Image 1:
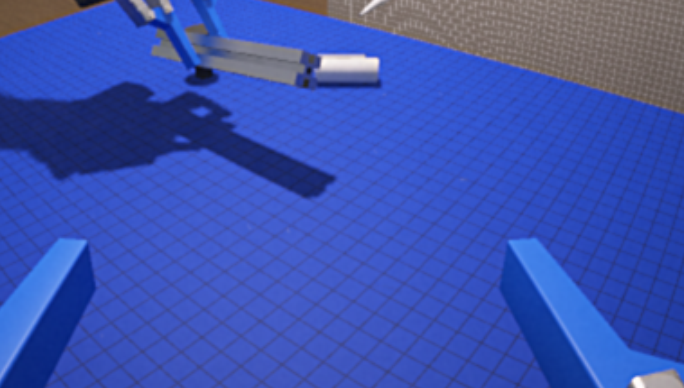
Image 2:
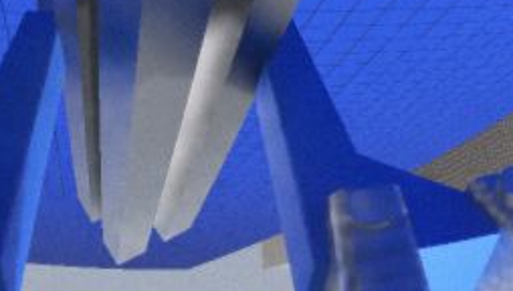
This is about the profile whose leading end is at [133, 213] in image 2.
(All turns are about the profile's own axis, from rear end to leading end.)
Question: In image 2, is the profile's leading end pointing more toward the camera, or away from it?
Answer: Away
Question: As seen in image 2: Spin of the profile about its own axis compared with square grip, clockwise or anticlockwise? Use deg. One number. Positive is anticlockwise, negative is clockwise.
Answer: +30
